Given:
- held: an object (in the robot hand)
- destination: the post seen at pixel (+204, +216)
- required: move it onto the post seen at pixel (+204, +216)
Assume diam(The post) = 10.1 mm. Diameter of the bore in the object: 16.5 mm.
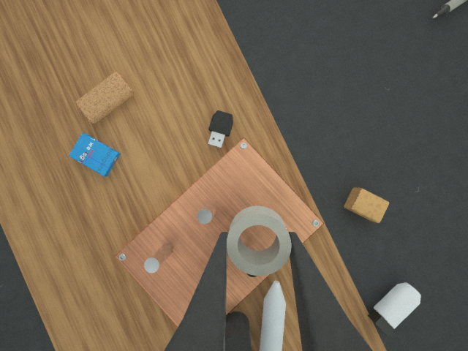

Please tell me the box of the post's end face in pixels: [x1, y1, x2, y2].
[197, 208, 212, 223]
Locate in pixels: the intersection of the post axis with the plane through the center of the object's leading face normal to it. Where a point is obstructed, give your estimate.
[189, 234]
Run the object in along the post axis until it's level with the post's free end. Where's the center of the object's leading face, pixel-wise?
[250, 215]
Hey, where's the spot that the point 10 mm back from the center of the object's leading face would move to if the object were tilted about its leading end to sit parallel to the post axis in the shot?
[260, 239]
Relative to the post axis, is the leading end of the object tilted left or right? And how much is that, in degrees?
4° right
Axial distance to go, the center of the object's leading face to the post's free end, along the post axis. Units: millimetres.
Hard to tell from nearly end-on: probably 42 to 57 mm. A side view would help.
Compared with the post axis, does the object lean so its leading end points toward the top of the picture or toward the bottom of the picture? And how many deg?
8° up
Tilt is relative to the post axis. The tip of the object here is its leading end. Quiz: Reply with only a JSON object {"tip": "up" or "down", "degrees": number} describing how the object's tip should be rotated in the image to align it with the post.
{"tip": "down", "degrees": 8}
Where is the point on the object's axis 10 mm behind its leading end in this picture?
[258, 243]
